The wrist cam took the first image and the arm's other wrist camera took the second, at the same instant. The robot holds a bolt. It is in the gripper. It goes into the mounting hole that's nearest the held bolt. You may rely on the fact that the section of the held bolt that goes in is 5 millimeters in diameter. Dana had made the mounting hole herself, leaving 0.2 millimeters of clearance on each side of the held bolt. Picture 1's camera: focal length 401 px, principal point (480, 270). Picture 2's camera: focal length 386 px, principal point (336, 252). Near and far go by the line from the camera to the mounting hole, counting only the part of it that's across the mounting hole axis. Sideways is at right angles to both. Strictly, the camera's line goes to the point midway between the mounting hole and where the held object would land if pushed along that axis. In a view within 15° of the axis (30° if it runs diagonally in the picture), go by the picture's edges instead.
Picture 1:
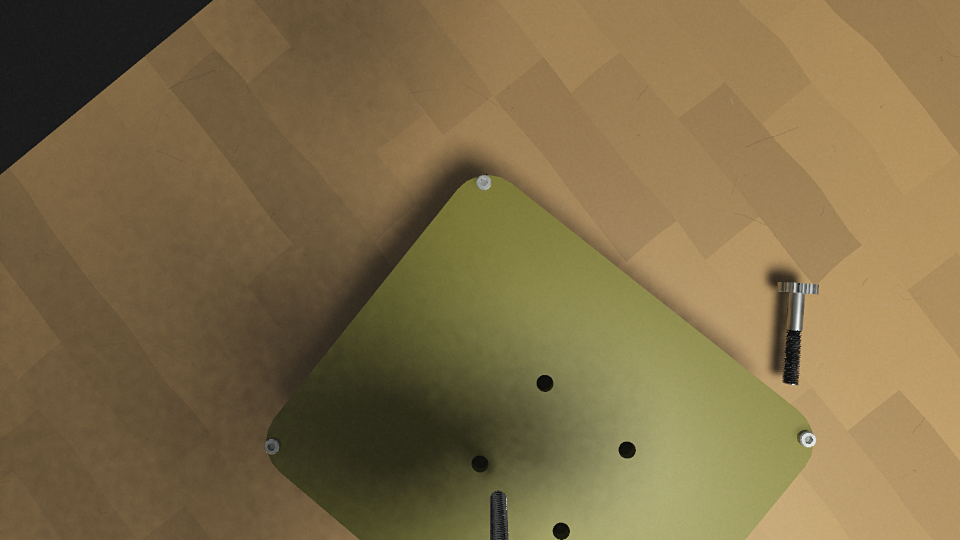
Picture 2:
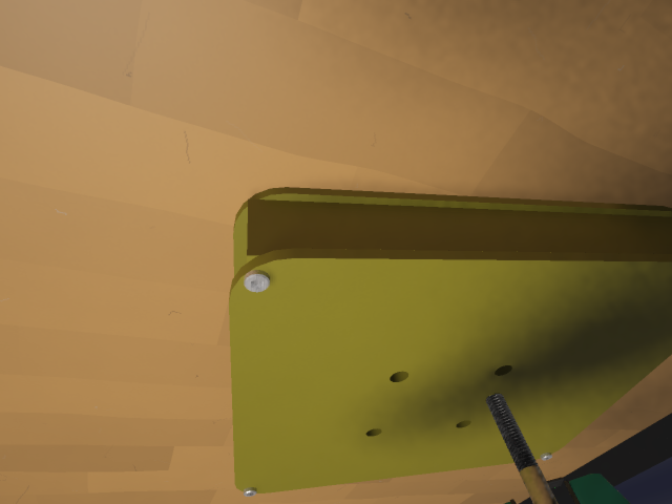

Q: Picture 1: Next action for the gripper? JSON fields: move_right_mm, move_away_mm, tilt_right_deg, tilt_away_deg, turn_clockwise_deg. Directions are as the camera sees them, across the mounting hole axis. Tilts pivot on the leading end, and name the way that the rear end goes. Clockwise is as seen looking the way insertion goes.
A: {"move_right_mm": -6.0, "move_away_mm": -5.7, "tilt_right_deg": 0, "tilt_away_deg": -7, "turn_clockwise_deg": 0}
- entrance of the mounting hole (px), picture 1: (479, 463)
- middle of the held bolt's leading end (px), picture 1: (498, 497)
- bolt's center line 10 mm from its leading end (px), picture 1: (498, 522)
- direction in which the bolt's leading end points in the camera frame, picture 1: [0.03, -0.11, 0.99]
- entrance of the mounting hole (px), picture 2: (503, 370)
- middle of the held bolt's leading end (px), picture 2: (494, 398)
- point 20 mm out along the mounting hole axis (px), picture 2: (540, 437)
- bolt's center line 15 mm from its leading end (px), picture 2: (520, 451)
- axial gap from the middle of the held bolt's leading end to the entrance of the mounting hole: 9 mm
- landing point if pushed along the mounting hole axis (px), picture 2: (480, 370)
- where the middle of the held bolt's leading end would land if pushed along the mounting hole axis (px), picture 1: (498, 482)
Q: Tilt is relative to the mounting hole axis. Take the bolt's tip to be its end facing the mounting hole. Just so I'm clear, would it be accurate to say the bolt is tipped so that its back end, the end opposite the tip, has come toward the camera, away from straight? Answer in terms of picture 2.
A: Yes
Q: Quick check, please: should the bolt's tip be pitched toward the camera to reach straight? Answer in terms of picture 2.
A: Yes
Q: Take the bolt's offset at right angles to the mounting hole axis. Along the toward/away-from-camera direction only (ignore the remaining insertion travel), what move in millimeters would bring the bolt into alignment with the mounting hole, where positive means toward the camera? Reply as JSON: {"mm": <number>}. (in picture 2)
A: {"mm": -6}
